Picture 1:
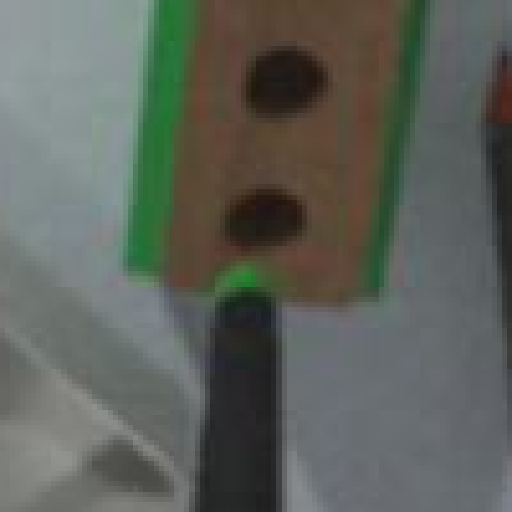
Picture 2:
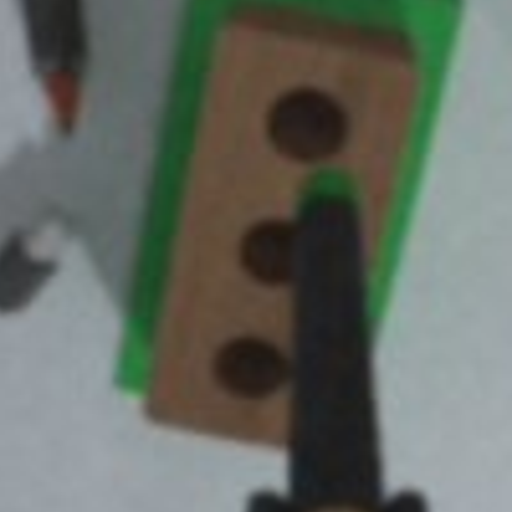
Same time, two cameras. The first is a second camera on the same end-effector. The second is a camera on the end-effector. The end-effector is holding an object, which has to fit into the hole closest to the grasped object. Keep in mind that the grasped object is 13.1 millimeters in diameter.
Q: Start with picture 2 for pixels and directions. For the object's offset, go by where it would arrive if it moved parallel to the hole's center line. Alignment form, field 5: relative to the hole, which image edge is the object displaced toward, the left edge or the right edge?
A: Right edge
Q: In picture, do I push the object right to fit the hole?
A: No
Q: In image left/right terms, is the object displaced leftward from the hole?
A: No
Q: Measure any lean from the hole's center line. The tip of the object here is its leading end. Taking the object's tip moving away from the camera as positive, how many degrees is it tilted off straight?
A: -3°
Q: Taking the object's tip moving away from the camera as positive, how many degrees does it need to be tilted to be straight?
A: 3°
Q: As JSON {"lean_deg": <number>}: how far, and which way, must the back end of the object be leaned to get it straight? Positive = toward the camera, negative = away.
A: {"lean_deg": 3}
